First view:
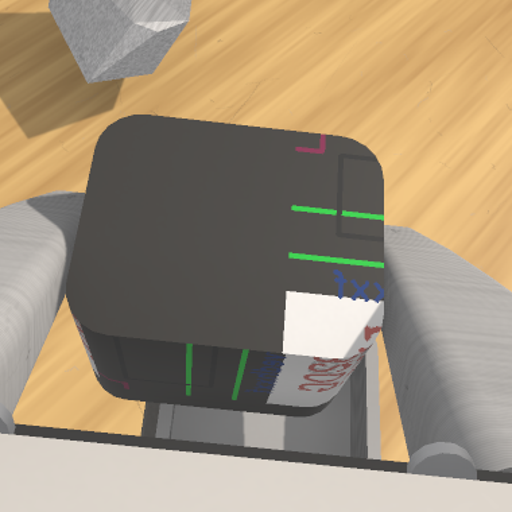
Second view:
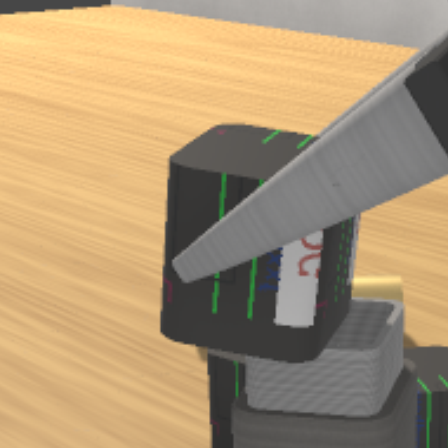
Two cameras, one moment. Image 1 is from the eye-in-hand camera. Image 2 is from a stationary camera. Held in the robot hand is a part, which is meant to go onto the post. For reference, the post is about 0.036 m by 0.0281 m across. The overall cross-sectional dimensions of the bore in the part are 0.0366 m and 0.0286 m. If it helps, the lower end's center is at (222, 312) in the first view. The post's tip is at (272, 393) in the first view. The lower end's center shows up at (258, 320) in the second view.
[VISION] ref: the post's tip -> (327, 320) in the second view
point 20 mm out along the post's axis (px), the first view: (289, 344)
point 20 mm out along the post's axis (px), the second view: (326, 226)
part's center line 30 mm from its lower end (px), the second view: (270, 176)
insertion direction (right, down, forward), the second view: [0.00, 0.90, 0.43]
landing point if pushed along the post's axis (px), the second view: (258, 330)
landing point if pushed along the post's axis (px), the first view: (221, 318)
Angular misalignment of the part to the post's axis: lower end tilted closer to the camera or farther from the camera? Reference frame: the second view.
farther
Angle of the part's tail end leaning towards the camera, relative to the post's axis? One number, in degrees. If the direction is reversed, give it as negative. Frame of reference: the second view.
+2.6
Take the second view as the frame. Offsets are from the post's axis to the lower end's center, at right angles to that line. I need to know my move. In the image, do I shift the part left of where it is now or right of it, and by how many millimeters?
Right of it, 14.4 mm
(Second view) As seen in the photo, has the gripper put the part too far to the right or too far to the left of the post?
It has put it too far to the left.
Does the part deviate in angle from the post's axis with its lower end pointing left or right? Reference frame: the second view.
left
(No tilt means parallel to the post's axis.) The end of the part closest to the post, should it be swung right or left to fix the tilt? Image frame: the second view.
It should be swung right.
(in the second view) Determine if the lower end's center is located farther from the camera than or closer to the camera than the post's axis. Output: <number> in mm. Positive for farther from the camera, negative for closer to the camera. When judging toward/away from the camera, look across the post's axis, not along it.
-6.3
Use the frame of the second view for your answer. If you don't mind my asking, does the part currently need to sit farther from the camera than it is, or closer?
farther
